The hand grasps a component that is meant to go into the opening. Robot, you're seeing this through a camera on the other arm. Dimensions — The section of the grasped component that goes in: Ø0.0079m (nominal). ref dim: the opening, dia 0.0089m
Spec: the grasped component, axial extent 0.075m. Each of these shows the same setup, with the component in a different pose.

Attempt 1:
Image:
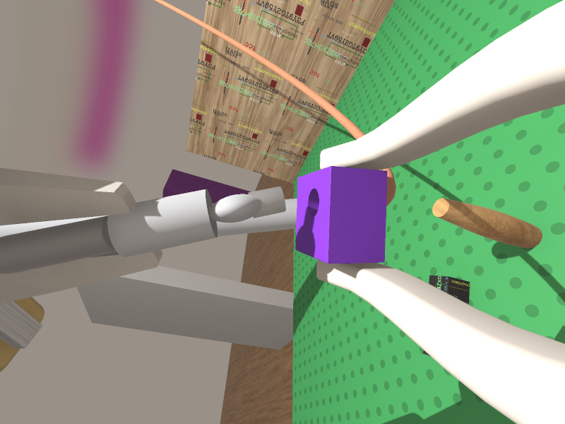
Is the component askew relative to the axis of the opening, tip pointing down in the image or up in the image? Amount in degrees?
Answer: 14 degrees up
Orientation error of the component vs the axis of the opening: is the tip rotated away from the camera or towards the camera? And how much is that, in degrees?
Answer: 9 degrees towards
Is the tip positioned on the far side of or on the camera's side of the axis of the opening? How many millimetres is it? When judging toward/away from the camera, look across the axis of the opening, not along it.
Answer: 1.2 mm to the far side
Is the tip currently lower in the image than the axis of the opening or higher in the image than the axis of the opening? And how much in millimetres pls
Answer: 0.7 mm higher
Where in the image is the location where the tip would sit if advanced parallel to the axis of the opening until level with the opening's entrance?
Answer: [312, 200]
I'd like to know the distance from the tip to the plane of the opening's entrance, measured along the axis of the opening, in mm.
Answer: 9.6

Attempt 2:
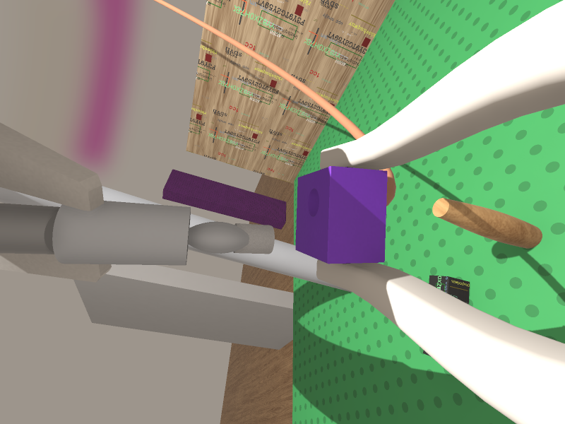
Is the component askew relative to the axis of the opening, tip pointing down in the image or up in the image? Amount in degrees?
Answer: 2 degrees down
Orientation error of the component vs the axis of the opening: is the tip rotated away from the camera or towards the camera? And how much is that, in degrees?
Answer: 1 degree away
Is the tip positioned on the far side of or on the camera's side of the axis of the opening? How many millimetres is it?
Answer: 5.0 mm to the camera's side
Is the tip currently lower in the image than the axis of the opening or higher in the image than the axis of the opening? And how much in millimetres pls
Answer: 11.2 mm lower
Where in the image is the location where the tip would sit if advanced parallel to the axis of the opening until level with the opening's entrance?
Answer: [319, 239]
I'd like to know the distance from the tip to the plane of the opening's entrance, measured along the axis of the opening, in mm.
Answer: 14.6

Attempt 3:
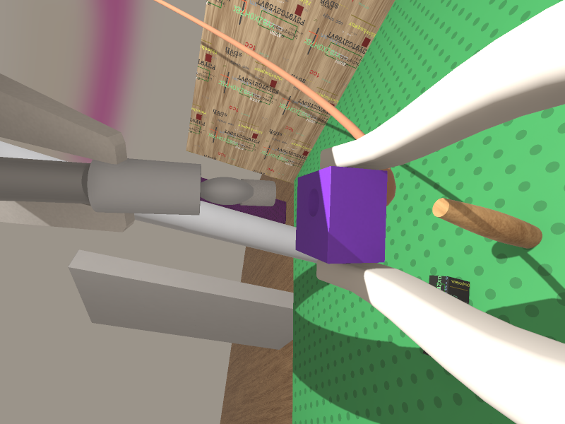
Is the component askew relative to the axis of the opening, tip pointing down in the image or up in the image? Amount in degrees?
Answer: 0 degrees
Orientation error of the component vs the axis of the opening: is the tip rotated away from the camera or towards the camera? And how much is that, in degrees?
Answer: 0 degrees
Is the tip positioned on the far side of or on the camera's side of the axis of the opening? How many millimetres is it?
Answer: 3.5 mm to the far side
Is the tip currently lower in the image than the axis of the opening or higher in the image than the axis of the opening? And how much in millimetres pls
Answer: 2.1 mm higher
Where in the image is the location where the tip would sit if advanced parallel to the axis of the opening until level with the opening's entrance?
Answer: [309, 195]
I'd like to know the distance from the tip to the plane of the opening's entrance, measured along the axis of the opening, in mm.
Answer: 12.1

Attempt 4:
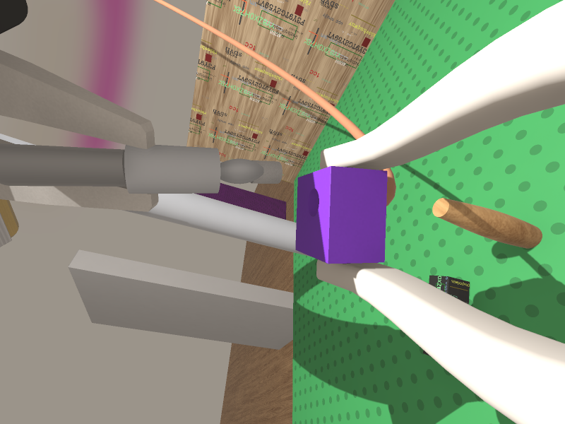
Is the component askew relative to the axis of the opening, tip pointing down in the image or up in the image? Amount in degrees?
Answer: 3 degrees up
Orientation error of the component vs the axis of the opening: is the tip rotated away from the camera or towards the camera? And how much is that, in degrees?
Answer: 6 degrees away
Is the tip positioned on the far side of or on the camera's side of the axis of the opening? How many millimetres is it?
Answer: 16.4 mm to the far side
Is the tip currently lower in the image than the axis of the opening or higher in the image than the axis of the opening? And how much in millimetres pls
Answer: 9.2 mm higher
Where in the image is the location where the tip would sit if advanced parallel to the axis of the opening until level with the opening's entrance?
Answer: [297, 174]
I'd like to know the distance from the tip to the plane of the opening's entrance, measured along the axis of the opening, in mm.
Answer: 7.3

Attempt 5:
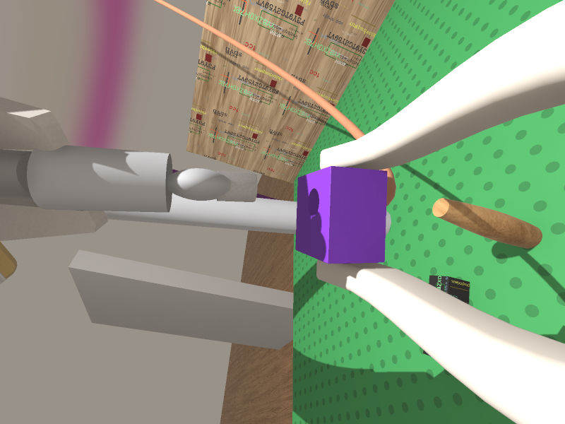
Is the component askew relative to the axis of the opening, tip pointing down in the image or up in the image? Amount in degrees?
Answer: 0 degrees
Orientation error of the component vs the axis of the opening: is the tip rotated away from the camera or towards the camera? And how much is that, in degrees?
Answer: 0 degrees
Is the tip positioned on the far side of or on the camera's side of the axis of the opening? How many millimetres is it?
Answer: 5.0 mm to the camera's side
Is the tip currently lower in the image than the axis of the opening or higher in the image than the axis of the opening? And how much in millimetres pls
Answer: 3.4 mm higher
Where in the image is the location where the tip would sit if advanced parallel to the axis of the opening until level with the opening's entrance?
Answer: [320, 191]
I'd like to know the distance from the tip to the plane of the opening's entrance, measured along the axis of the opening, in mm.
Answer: 19.5

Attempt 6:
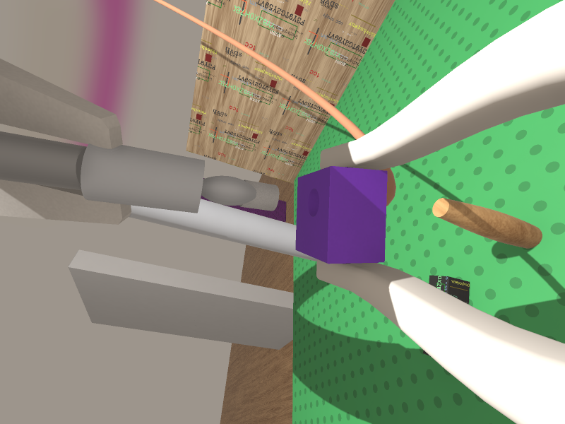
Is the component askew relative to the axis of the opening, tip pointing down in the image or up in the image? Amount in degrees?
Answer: 6 degrees down
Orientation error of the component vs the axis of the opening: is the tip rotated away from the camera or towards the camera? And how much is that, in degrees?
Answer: 4 degrees away
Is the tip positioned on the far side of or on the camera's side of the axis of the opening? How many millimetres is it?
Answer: 1.1 mm to the far side
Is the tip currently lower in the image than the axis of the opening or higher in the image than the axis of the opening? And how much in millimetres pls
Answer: 0.8 mm higher
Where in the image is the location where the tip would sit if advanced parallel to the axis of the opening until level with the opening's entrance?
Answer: [312, 200]
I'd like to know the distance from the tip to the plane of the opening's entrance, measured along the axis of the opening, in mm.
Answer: 12.2

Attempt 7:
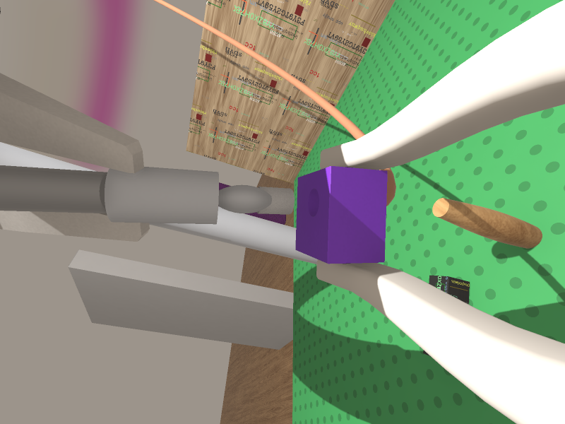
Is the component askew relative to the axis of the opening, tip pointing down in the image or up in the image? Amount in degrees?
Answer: 0 degrees
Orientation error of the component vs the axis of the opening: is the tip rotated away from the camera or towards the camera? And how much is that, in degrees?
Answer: 0 degrees
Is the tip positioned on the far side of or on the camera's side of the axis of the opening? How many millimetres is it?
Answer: 0.0 mm
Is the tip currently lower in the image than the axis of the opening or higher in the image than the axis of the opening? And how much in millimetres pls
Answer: 0.0 mm
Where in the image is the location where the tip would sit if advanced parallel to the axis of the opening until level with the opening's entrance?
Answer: [313, 202]
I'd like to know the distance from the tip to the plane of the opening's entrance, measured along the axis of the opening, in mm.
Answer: 7.5

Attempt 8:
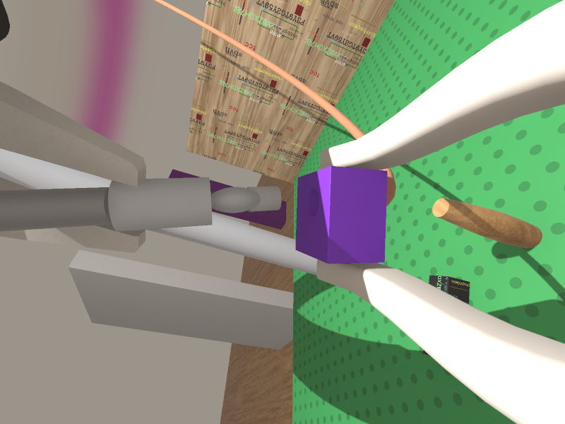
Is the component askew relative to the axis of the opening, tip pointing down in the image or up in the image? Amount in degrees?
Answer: 5 degrees up
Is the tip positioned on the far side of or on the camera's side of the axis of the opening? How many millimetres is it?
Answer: 8.1 mm to the far side
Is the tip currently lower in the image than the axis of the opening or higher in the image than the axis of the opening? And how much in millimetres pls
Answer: 0.9 mm higher
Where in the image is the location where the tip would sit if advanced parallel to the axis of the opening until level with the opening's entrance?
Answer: [304, 199]
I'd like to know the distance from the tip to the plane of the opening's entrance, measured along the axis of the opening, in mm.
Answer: 9.2
